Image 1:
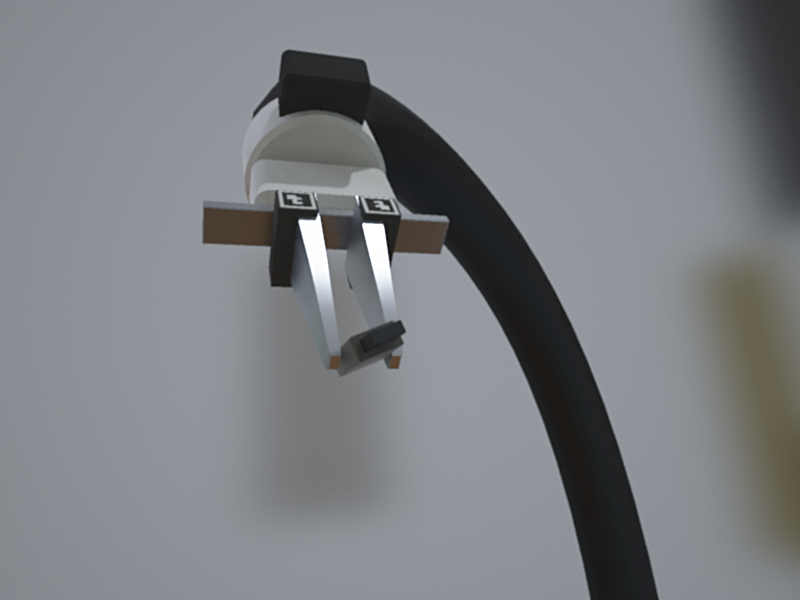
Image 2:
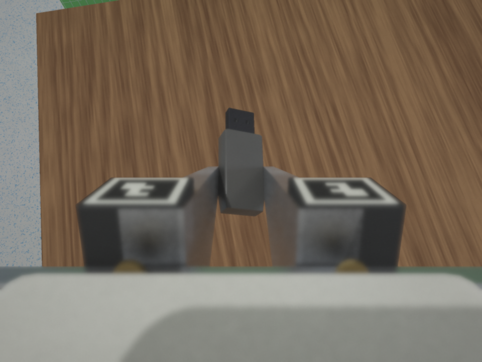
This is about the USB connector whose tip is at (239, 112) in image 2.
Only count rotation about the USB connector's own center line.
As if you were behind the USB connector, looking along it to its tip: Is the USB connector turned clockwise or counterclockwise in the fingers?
clockwise
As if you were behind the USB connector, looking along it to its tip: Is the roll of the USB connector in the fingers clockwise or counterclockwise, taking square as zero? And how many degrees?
21.8 deg clockwise
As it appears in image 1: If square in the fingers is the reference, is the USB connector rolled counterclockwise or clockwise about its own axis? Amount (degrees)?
21.8 deg counterclockwise
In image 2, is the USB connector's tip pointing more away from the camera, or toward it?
away
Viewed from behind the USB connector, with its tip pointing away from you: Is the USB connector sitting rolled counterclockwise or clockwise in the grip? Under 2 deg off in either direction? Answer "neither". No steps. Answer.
clockwise
